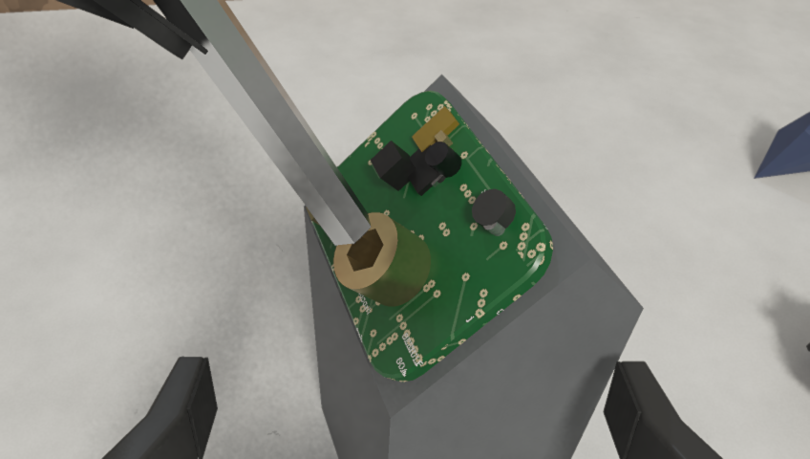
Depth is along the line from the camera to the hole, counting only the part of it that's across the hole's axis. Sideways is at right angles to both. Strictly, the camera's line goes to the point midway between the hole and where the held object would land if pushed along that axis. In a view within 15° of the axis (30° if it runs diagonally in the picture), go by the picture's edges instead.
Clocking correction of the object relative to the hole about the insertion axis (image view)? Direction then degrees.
CCW 5 deg

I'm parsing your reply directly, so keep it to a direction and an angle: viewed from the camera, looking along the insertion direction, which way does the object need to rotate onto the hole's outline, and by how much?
counterclockwise 5°

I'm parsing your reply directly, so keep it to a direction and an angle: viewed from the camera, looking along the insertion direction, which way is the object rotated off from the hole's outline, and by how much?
clockwise 5°

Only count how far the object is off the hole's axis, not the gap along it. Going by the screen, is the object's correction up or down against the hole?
The correction is down on the screen.

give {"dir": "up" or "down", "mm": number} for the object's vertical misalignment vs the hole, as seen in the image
{"dir": "up", "mm": 2.1}

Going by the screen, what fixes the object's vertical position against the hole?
Bring it lower

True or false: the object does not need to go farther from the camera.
False

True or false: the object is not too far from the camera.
True

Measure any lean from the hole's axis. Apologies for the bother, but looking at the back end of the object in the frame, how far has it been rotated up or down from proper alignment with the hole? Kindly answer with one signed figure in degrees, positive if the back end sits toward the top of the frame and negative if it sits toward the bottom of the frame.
+20°
